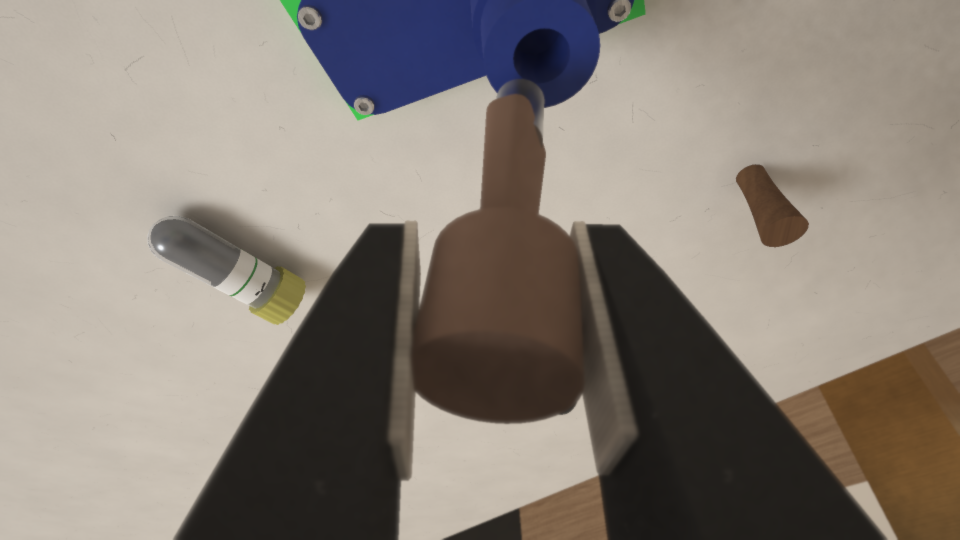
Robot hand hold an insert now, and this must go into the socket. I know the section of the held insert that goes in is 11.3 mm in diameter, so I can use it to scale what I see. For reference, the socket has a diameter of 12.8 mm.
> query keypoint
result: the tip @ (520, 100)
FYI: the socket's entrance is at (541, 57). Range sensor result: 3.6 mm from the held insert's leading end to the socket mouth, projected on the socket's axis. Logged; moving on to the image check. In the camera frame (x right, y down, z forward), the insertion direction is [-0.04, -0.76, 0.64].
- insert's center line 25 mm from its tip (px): (514, 164)
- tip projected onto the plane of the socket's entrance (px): (518, 92)
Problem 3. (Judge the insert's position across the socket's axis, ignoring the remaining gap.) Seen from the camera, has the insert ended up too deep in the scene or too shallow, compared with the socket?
Too deep
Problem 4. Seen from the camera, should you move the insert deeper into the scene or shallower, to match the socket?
Shallower
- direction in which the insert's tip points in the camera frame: [0.10, -0.74, 0.67]
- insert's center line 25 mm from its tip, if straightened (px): (531, 168)
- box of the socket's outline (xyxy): [513, 28, 569, 83]
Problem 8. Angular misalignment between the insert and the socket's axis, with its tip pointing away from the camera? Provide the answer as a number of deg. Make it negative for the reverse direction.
4
